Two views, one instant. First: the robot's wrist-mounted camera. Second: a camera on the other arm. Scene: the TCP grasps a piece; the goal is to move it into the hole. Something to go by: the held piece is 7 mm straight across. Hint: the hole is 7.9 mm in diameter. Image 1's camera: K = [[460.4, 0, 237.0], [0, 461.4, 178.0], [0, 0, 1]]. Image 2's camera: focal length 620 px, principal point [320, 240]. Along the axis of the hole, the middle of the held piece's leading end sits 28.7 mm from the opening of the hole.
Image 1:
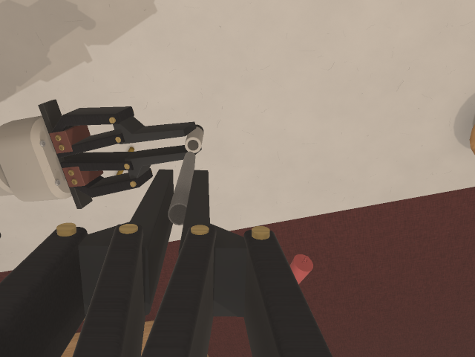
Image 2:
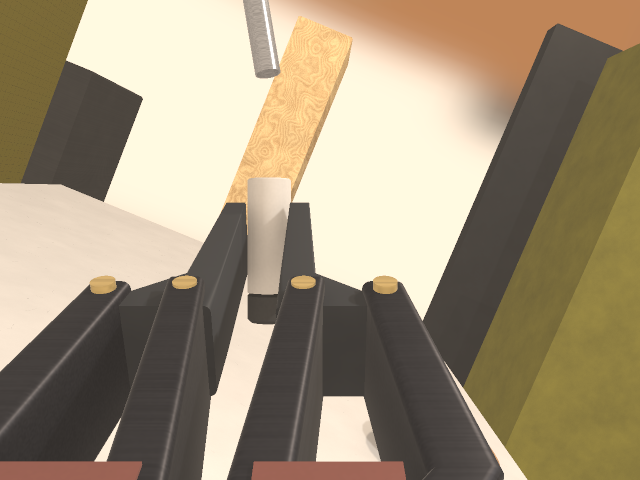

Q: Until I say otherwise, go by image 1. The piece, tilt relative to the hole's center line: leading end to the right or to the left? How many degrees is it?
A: 0°
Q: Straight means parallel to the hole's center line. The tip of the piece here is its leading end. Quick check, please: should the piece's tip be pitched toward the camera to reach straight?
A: Yes
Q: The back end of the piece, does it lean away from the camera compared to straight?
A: No
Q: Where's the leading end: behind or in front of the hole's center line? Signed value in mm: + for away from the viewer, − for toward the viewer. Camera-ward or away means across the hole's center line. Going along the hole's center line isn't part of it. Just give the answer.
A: -0.3
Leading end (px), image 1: [190, 156]
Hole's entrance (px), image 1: [193, 145]
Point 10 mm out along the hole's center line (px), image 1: [192, 149]
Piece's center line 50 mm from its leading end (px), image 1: [188, 167]
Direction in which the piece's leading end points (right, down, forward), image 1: [-0.08, -0.16, 0.98]
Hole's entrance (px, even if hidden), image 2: [269, 179]
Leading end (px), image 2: [267, 73]
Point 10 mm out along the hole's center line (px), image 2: [269, 142]
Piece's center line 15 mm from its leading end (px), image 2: [259, 21]
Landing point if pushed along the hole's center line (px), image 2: [268, 179]
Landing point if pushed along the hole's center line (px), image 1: [193, 144]
